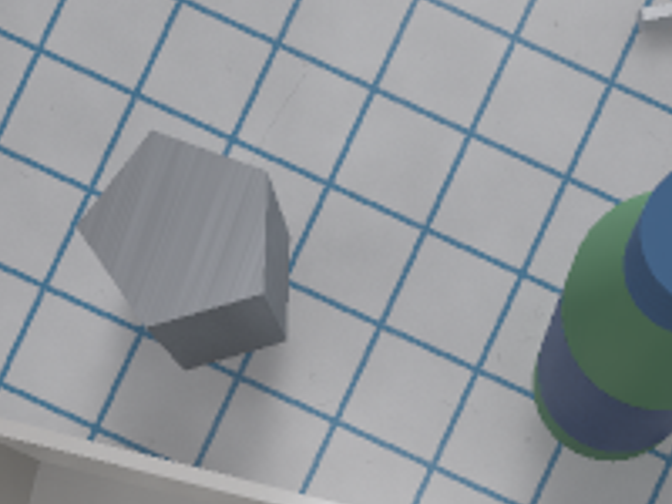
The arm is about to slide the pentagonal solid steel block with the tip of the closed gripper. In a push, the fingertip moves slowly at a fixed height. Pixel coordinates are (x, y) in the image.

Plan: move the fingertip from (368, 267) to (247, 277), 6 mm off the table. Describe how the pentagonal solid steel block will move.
It slides along with almost no turn.
